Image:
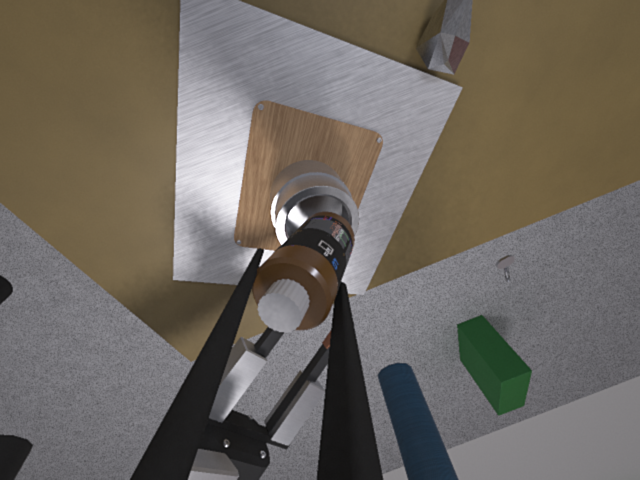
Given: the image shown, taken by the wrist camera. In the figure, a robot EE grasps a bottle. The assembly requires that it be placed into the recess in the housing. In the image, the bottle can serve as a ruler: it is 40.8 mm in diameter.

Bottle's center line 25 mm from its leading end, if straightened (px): x=335, y=257
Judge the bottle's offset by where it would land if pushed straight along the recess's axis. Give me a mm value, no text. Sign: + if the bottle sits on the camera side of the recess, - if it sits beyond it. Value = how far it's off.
-6
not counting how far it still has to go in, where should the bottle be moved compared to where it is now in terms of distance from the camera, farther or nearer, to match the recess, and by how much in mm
nearer, 6 mm
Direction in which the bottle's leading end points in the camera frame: [0.26, -0.35, 0.90]
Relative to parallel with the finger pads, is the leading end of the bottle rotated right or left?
Right
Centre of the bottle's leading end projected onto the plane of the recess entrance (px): x=325, y=230
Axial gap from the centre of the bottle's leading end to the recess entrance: 9 mm
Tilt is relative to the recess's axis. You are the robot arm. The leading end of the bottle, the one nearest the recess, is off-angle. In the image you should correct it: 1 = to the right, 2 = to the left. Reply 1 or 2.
2
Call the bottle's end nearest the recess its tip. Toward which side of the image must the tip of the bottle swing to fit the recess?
Left
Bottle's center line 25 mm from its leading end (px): x=319, y=250
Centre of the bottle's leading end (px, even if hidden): x=327, y=237
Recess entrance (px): x=318, y=226
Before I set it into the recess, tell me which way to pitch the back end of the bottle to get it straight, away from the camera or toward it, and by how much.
Away from the camera by 20°
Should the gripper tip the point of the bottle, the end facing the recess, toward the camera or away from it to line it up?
Toward the camera
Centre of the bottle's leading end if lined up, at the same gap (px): x=321, y=232
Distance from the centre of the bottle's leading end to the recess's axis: 7 mm
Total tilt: 28 degrees
